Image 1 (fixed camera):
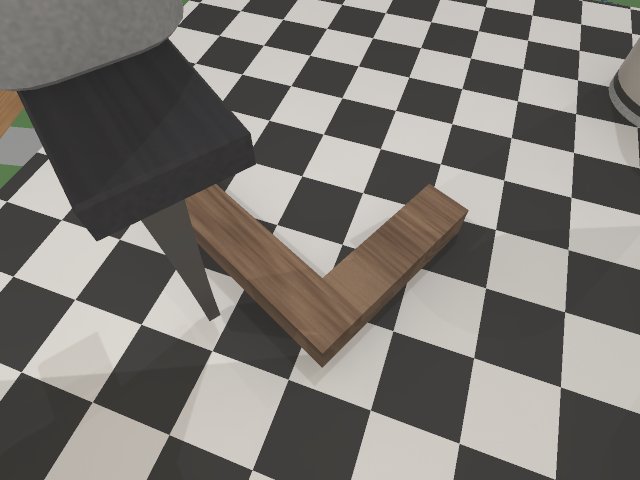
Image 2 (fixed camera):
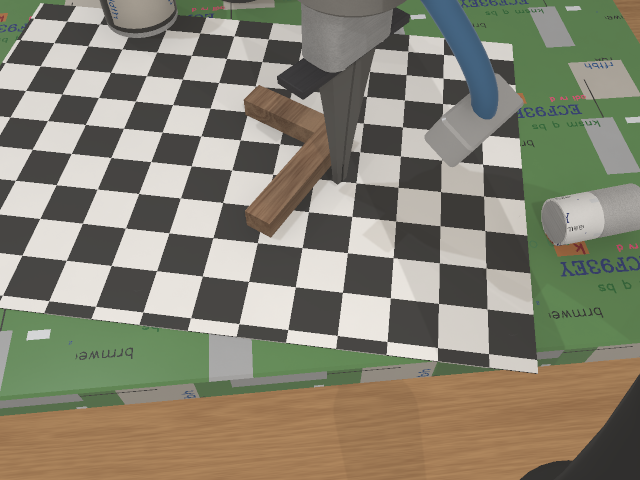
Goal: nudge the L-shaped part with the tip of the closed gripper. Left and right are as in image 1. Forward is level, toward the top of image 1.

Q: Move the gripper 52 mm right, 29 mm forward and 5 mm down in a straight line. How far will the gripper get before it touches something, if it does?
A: About 15 mm
